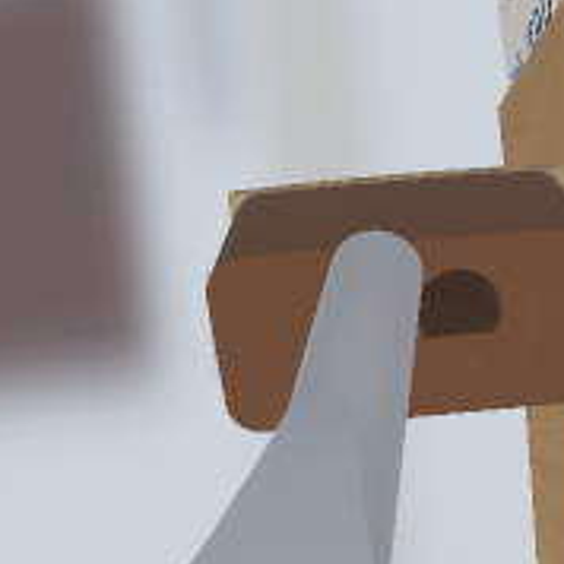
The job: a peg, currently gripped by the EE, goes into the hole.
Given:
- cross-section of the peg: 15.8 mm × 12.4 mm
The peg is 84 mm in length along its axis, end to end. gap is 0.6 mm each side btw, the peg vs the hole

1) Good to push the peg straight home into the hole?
Not yet. Tilt the peg's rear end 9.6 degrees right and 6.6 degrees towards the camera, pivoting on its leading end. Twist it 3.4 degrees counterclockwise, as seen from its rear end. Move the peg 12.9 mm right and 17.3 mm away from the camera. Then push it straight in.
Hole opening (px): (458, 310)
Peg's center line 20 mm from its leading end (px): (364, 332)
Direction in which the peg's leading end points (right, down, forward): [0.06, -0.63, 0.77]
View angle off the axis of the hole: 22.7 degrees
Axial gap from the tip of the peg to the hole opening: 15.8 mm
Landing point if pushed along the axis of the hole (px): (373, 244)
